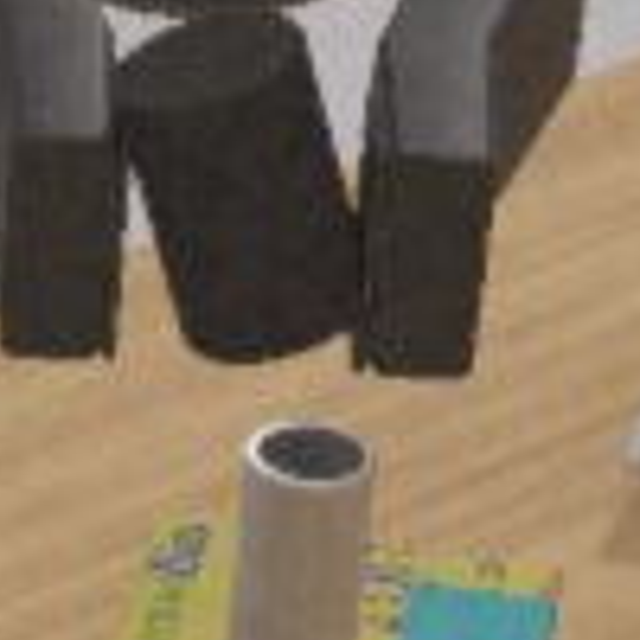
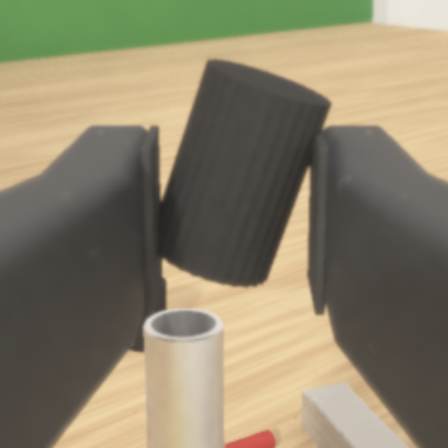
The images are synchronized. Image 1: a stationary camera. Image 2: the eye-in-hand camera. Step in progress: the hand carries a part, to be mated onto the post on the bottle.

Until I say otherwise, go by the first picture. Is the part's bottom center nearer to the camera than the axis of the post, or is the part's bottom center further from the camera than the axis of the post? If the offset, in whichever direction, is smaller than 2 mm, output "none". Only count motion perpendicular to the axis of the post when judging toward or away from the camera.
further
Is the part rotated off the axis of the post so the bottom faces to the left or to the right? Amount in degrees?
right, 18.4 deg
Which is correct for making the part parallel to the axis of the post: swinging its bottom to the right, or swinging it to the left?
left
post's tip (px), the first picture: x=310, y=452
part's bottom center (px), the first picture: x=277, y=312
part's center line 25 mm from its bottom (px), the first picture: x=212, y=80
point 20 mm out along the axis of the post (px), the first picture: x=330, y=265
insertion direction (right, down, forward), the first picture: [0.01, 0.85, 0.53]
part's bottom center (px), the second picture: x=208, y=257
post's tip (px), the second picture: x=183, y=323
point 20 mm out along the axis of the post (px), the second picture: x=181, y=198
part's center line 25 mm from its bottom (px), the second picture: x=264, y=96
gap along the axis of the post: 12.4 mm
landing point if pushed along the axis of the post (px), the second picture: x=209, y=335
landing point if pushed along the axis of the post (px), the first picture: x=265, y=426
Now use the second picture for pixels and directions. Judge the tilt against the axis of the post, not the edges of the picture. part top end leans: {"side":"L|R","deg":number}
{"side":"R","deg":18.4}
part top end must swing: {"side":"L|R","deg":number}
{"side":"L","deg":18.4}
